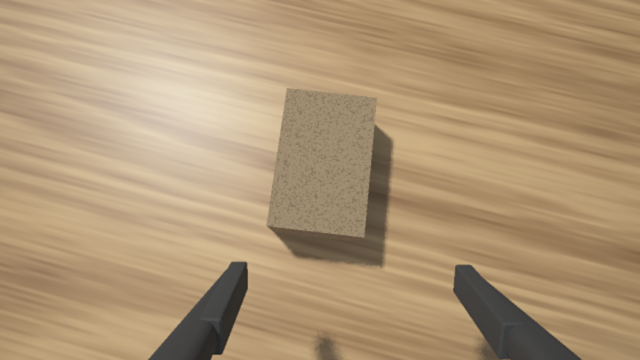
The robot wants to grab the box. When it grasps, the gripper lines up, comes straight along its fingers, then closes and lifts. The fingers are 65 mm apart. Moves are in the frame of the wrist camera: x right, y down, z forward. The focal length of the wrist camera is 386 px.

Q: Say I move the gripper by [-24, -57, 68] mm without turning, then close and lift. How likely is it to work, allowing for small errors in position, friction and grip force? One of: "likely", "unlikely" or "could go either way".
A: unlikely
